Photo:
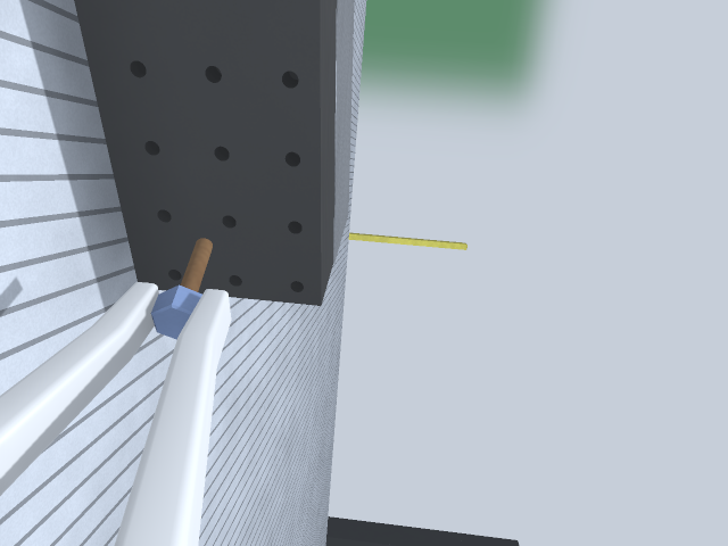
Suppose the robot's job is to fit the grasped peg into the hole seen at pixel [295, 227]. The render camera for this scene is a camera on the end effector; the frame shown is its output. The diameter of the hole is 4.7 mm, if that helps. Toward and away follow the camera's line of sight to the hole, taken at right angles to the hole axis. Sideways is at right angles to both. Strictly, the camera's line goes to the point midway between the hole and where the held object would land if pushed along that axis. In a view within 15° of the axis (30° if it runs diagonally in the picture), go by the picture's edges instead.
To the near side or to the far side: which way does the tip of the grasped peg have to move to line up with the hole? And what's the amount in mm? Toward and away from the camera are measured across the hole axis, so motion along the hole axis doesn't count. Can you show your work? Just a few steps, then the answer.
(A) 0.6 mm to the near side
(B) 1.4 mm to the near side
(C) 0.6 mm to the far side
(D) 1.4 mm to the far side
Tip at (204, 244), hole at (295, 227)
Gap along the axis ≈ 32.0 mm
Pushed straight in, it lands at (240, 192)
Its miss has a component of 3.7 px to the near side
Scale that way ≈ 2.66 px/mm
Offset = 3.7 / 2.66 = 1.4 mm
So: D
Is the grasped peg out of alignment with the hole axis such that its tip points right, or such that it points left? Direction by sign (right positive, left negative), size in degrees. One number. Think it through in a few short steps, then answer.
Tip at (204, 244)
20 mm back along its center line: (186, 296)
If it were straight, that would be at (174, 288)
The difference has a component of 14.3 px right
At about 4.35 px/mm, that's 14.3 / 4.35 = 3.3 mm
Its tail end leans asin(3.3 / 20) = 9° that way, so its tip points left
So: -9
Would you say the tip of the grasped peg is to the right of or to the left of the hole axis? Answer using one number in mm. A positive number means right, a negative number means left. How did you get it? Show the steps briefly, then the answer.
Tip at (204, 244), hole at (295, 227)
Gap along the axis ≈ 32.0 mm
Pushed straight in, it lands at (240, 192)
Its miss has a component of 64.9 px left
Scale that way ≈ 3.19 px/mm
Offset = 64.9 / 3.19 = 20.3 mm
So: -20.3
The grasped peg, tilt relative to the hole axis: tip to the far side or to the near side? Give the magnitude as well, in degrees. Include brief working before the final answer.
If it were straight, the grasped peg would be seen about 38° from end-on
It's seen about 41° from end-on
Its tail end leans 41 - 38 = 3° to the far side, so its tip points to the near side
So: Near side, 3 deg
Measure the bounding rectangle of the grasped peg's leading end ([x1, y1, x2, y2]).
[196, 238, 212, 251]
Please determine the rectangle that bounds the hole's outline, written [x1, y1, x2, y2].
[288, 221, 302, 233]
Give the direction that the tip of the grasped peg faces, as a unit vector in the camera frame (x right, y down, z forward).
[-0.01, -0.64, 0.77]
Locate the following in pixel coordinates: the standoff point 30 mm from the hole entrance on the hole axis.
(272, 279)
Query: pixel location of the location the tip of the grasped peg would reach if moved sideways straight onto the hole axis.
(270, 284)
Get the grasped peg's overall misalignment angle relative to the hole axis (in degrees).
10 deg
